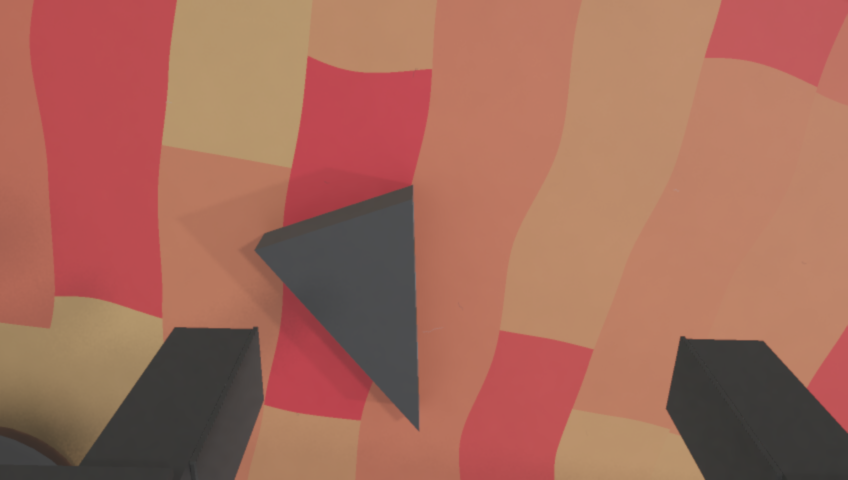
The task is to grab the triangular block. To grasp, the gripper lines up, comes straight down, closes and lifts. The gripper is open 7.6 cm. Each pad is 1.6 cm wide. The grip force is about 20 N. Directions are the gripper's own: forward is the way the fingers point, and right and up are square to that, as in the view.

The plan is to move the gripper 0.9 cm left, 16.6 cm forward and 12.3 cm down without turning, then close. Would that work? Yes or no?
Yes

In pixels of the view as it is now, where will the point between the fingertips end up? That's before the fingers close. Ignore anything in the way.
[415, 390]

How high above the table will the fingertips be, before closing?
1.1 cm

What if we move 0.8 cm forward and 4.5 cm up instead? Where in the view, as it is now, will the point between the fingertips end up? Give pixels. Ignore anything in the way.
[478, 118]

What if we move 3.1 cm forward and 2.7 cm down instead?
[454, 390]

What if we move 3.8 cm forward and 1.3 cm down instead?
[456, 327]

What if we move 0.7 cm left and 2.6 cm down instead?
[427, 479]
